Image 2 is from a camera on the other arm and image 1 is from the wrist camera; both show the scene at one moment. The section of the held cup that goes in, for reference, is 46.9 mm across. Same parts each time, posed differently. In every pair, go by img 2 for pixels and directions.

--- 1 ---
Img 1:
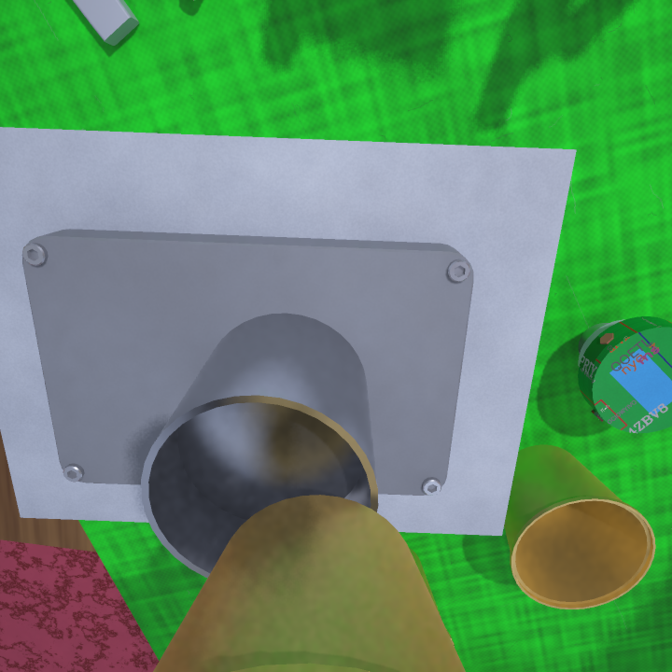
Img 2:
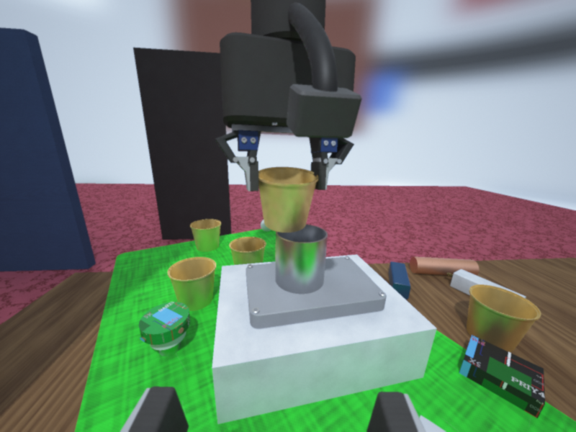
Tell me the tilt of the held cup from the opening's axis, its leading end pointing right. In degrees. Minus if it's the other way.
-2

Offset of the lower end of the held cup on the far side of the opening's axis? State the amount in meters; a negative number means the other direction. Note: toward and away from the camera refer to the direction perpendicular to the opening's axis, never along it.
0.0147

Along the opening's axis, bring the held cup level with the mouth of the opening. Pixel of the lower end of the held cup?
(284, 227)

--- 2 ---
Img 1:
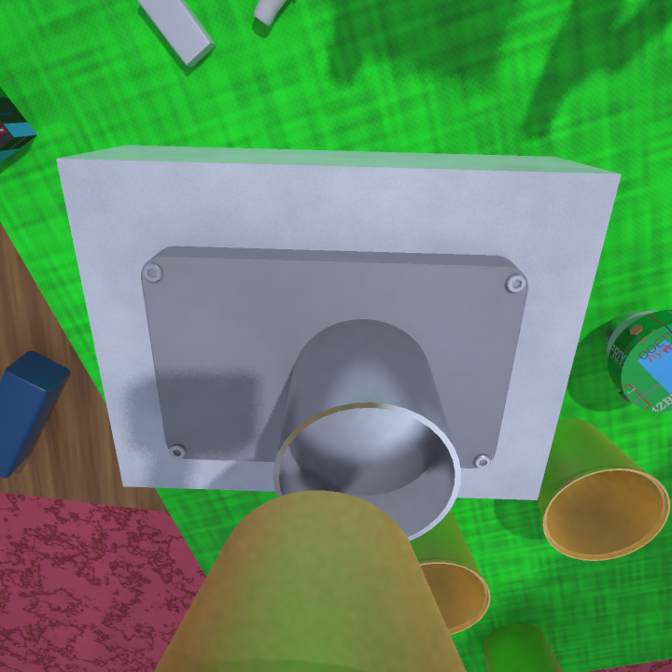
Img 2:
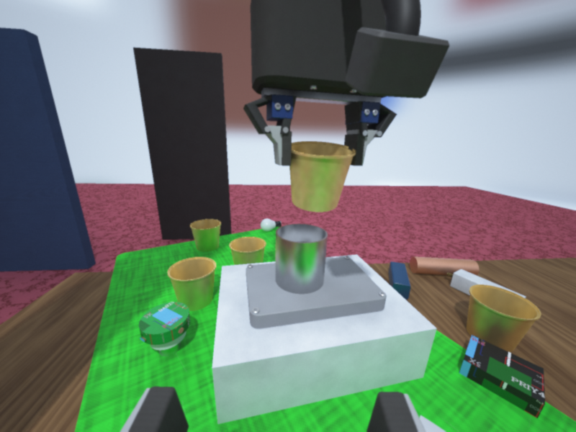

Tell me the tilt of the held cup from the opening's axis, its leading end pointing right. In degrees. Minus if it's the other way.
-2

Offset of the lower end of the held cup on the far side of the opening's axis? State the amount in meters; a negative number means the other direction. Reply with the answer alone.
0.0041

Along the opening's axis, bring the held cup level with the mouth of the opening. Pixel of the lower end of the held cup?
(312, 231)

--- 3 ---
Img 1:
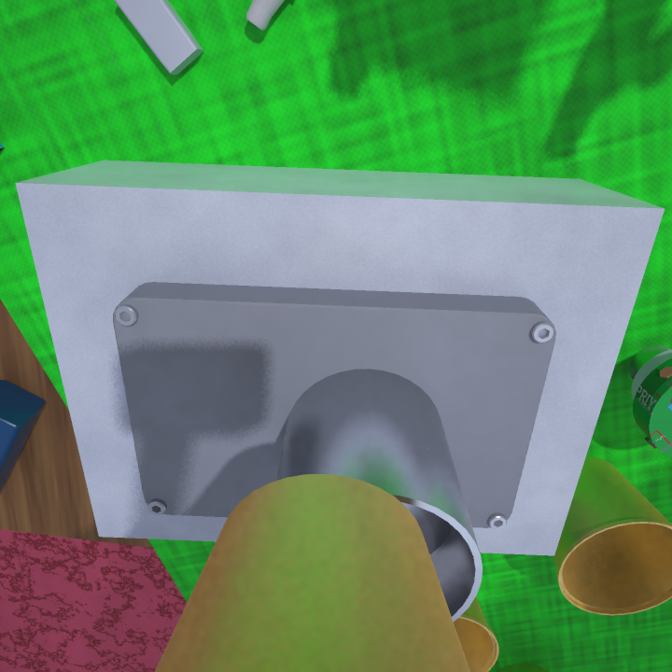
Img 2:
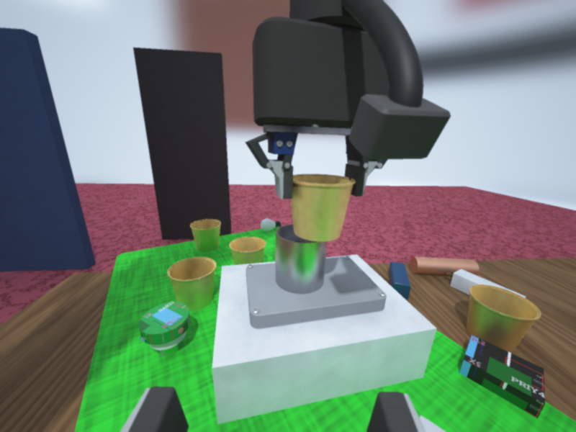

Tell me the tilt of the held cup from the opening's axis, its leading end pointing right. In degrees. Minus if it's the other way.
0

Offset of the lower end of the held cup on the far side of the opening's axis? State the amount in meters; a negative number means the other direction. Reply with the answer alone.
-0.0088

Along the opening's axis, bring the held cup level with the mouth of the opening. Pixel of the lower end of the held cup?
(316, 236)

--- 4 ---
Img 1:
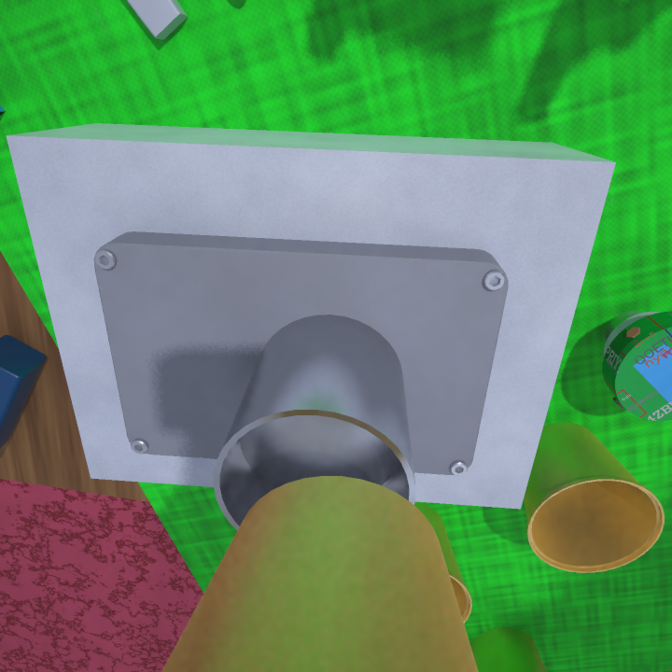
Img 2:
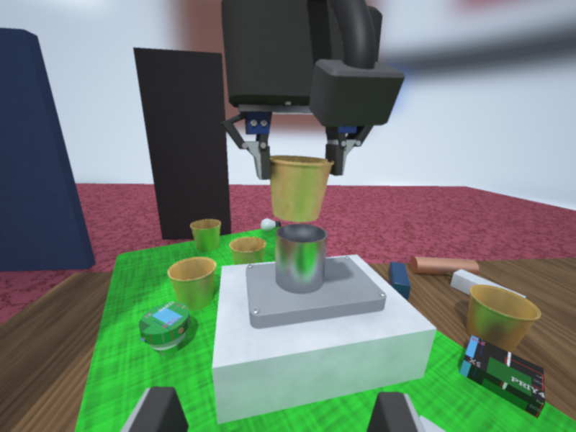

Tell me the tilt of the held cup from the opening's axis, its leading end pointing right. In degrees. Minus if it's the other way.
-2

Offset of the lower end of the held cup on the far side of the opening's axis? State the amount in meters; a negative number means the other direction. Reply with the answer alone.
-0.0047

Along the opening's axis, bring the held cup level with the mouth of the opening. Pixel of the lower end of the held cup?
(295, 233)

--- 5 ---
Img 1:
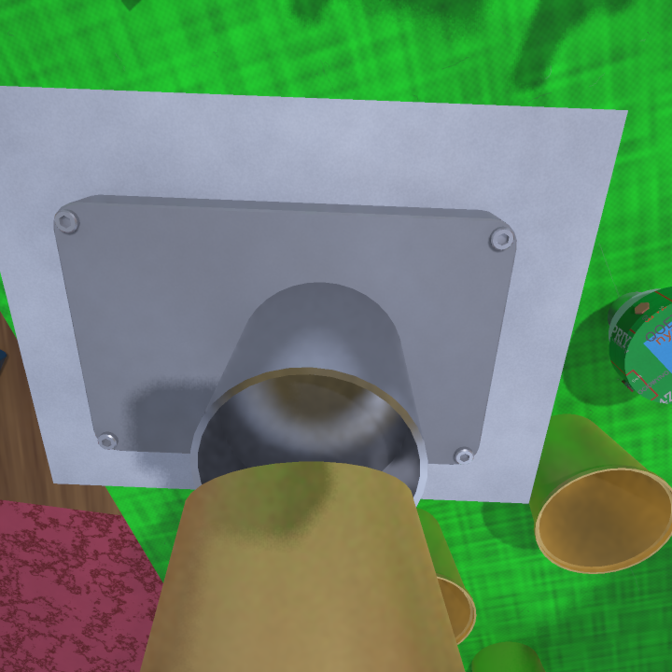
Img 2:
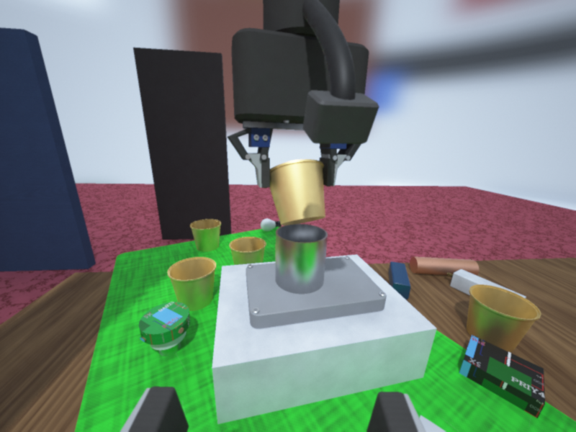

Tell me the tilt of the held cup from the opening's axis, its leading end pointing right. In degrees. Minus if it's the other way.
13

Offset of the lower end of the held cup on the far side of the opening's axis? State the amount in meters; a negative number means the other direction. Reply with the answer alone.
-0.0006

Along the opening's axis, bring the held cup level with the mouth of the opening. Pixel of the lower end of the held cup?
(302, 232)

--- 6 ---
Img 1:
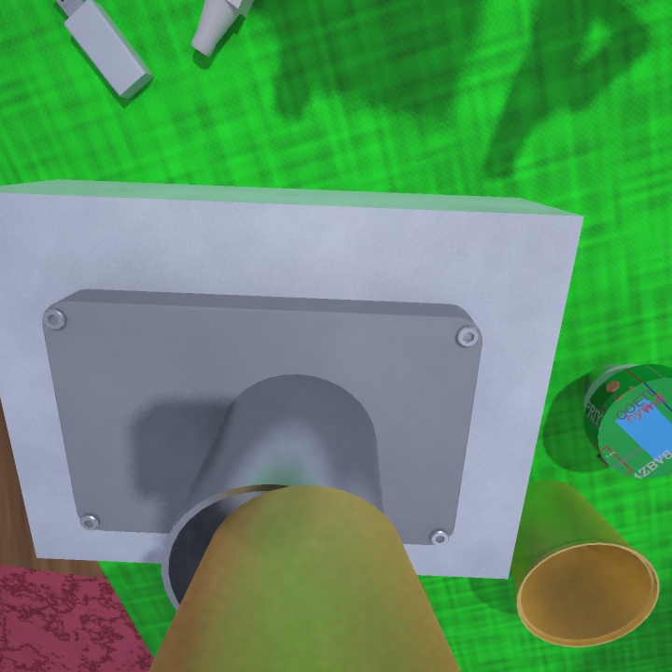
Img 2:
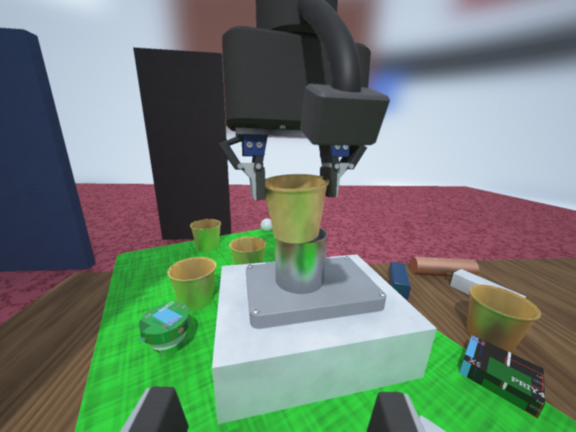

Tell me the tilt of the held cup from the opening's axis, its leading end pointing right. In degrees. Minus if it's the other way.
3

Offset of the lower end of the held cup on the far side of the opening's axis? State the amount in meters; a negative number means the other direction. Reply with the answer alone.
-0.0070

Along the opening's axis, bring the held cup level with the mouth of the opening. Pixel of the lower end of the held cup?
(296, 234)
